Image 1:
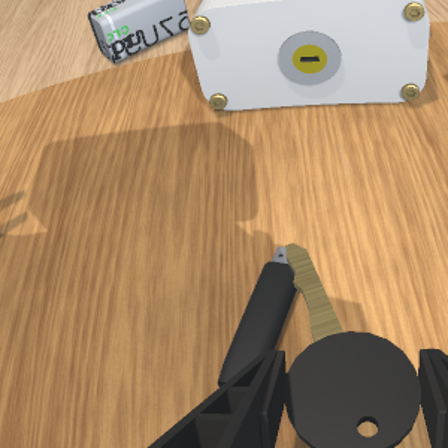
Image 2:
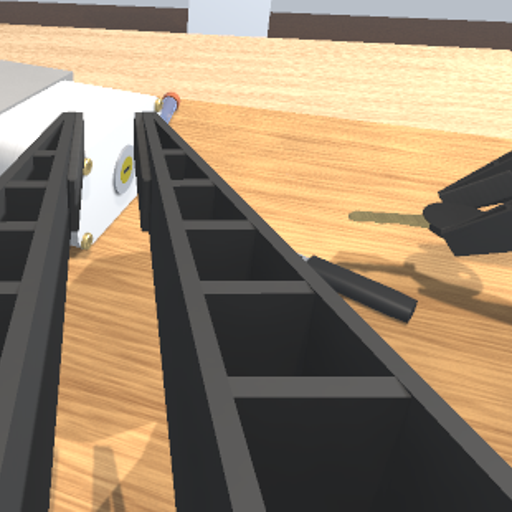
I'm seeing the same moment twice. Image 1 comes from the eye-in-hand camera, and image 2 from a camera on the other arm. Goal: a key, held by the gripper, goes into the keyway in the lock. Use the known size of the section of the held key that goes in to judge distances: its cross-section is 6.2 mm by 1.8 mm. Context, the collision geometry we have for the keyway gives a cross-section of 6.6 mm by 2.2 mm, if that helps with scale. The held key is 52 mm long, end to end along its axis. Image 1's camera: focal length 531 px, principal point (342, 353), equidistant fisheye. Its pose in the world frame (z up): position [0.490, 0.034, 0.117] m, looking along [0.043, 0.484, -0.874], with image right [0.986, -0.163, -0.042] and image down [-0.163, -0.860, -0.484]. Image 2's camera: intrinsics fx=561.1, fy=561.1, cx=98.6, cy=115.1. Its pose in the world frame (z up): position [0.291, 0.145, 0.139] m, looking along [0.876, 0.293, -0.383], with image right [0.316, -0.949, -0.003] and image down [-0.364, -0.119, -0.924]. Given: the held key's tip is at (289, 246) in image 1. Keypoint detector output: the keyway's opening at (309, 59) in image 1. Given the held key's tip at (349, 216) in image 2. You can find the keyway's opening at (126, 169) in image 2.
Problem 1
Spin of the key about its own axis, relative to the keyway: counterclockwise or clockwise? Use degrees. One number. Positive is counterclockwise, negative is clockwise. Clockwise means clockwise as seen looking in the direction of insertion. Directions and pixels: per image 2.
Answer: -1.3
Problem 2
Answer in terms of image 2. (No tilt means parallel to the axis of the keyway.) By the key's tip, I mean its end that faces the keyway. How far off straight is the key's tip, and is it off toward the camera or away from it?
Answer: 18.3°, toward the camera
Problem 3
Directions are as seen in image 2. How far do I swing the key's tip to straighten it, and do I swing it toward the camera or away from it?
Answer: 18.3°, away from the camera
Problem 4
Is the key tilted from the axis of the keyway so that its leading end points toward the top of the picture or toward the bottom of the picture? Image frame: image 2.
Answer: Down
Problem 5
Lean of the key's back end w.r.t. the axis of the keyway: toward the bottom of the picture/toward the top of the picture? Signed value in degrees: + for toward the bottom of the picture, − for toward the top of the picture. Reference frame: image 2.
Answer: -10.1
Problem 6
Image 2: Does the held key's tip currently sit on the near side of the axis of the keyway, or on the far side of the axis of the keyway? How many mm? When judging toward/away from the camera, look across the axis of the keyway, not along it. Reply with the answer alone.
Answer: 1.8 mm to the near side
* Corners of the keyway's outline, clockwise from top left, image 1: (300, 57), (318, 56), (319, 61), (300, 62)
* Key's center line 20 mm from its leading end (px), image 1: (318, 315)
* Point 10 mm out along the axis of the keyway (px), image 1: (308, 73)
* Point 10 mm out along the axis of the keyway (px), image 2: (147, 174)
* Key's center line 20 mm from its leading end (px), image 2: (406, 220)
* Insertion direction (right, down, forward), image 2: [-0.88, -0.18, 0.43]
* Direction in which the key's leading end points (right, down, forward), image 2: [-0.99, -0.05, 0.11]
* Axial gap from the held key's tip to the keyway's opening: 90.3 mm
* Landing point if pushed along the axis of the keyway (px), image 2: (126, 163)
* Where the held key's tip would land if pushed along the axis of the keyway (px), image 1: (308, 52)
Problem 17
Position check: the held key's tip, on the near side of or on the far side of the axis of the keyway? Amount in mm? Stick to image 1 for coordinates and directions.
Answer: 2.9 mm to the near side
